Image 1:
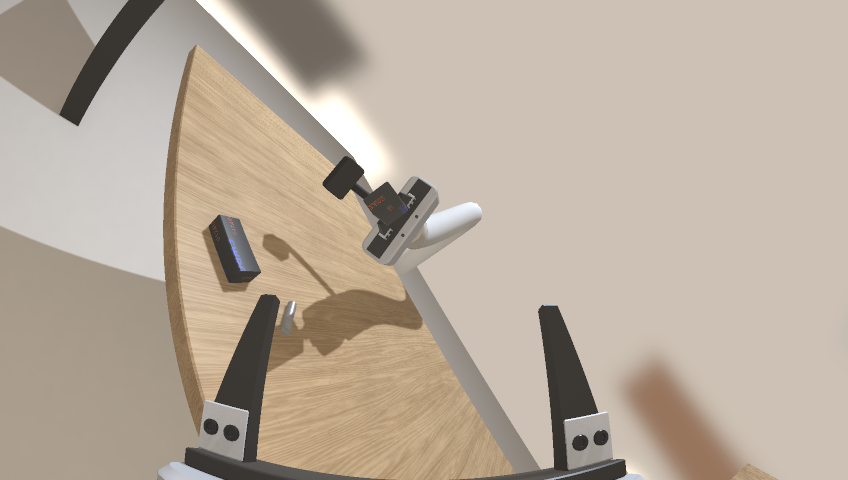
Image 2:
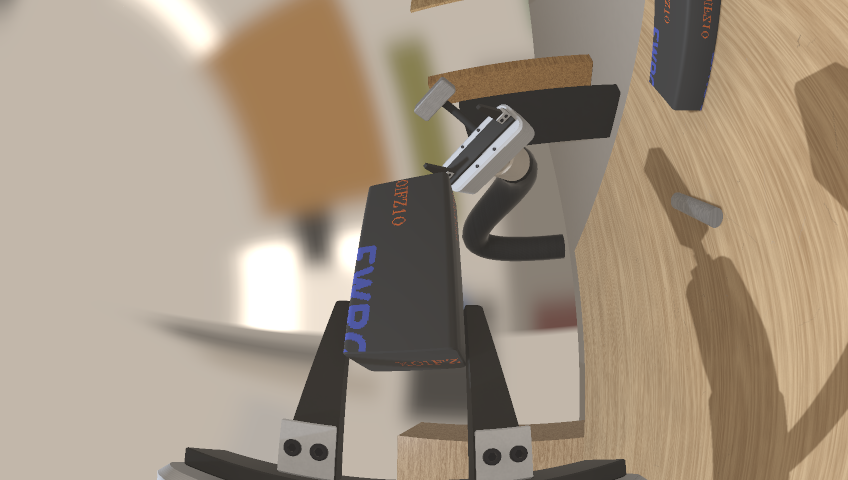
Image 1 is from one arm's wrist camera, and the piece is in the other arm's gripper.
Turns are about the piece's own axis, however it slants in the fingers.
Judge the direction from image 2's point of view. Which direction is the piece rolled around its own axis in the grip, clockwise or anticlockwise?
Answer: Anticlockwise

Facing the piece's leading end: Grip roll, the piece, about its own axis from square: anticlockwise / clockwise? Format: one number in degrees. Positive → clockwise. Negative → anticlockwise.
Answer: 17

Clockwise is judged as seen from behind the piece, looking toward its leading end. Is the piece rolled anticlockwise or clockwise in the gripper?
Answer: Anticlockwise

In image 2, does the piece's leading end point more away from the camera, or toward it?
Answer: Away

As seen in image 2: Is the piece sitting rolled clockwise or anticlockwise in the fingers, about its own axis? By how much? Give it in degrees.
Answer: Anticlockwise, 17°
